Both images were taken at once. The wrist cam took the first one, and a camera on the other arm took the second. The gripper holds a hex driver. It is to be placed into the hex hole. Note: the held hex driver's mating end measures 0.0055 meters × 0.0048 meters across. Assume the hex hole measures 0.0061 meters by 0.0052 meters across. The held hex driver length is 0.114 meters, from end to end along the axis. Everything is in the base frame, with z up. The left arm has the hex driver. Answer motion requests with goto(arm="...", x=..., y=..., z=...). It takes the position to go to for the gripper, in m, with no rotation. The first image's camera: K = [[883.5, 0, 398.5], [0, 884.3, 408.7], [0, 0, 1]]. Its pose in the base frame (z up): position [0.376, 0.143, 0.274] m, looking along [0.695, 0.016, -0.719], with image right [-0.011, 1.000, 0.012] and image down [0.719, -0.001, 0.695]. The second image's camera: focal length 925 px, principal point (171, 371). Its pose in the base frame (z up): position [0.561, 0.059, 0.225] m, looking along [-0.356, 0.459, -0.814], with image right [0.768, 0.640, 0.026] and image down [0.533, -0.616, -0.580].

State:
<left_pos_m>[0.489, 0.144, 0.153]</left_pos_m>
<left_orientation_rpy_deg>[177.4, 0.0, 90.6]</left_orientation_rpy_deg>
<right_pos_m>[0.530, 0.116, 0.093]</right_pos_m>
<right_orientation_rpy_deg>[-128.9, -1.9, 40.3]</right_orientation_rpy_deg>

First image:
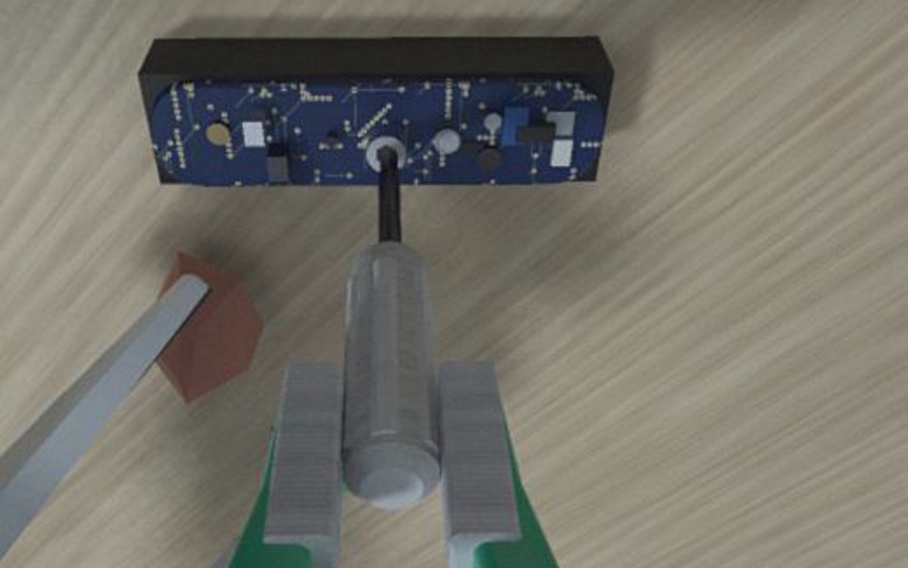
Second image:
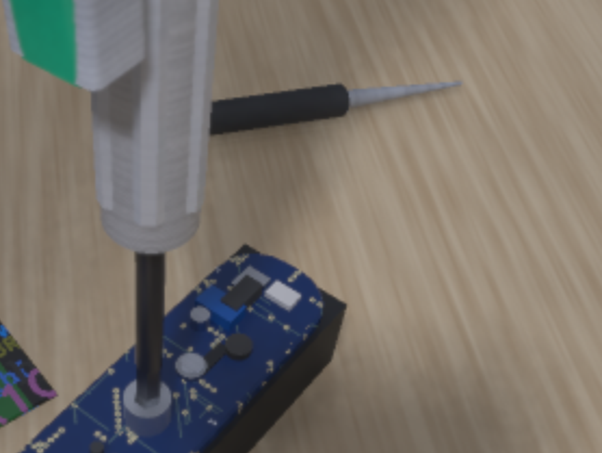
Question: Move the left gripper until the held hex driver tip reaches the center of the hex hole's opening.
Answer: goto(arm="left", x=0.489, y=0.143, z=0.151)

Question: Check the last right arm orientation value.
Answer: [-128.9, -1.9, 40.3]
